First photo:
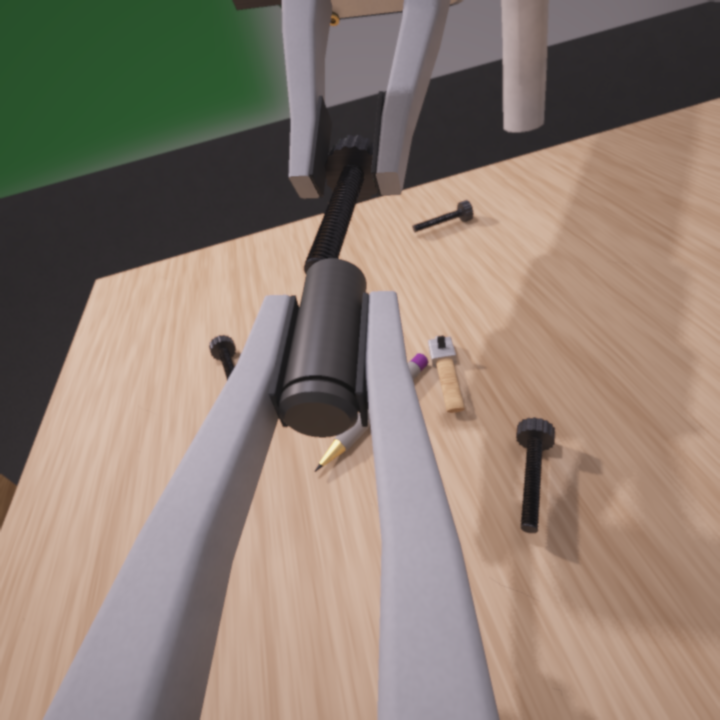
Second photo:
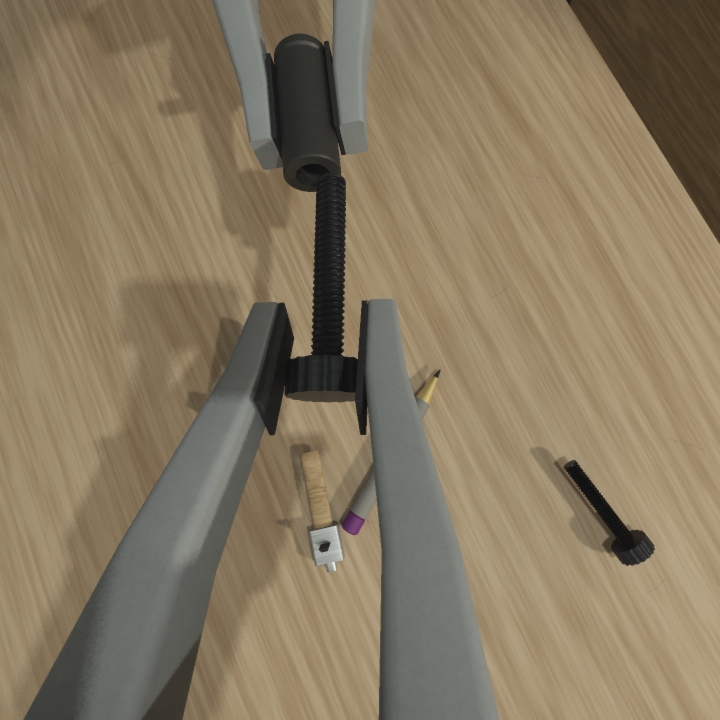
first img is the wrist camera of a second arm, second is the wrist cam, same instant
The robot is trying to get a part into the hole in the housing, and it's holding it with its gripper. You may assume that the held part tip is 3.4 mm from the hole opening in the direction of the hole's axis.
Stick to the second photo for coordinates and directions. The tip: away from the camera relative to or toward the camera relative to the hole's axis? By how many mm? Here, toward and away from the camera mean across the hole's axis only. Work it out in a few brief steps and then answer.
The second photo: tip at (331, 181), hole at (312, 175)
The first photo: tip at (317, 271), hole at (336, 282)
Let g be the gap along the axis, d the offset away from the second photo's camera, and s the offset to the right in the second photo
s ≈ 4.7 mm
In the second photo it looks 1.8 mm out along the axis: 0.8 g + 0.6 d - 0.01 s = 1.8
In the first photo it looks 2.0 mm out along the axis: 0.65 g - 0.7 d - 0.29 s = 2.0
Solving: g = 3.5 mm, d = -1.6 mm
So: Toward, 1.6 mm

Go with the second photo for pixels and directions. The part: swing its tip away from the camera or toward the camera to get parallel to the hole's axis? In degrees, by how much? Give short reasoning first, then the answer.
If it were straight, the part would be seen about 54° from end-on
It's seen about 55° from end-on
Its tail end leans 55 - 54 = 1° away from the camera, so its tip points toward the camera
So: Away, 1°

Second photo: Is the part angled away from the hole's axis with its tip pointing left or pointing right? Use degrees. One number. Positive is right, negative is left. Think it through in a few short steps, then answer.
Tip at (331, 181)
50 mm back along its center line: (327, 369)
If it were straight, that would be at (352, 366)
The difference has a component of 25.1 px left
At about 4.29 px/mm, that's 25.1 / 4.29 = 5.9 mm
Its tail end leans asin(5.9 / 50) = 7° that way, so its tip points right
So: 7
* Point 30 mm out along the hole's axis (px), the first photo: (345, 215)
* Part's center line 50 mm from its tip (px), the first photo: (353, 173)
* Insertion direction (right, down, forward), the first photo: [-0.05, 0.76, -0.65]
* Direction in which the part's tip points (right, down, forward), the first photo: [-0.17, 0.75, -0.64]
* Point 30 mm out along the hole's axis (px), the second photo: (323, 278)
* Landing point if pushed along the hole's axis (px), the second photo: (330, 169)
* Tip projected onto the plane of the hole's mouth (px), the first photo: (316, 280)

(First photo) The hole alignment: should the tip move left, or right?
Right
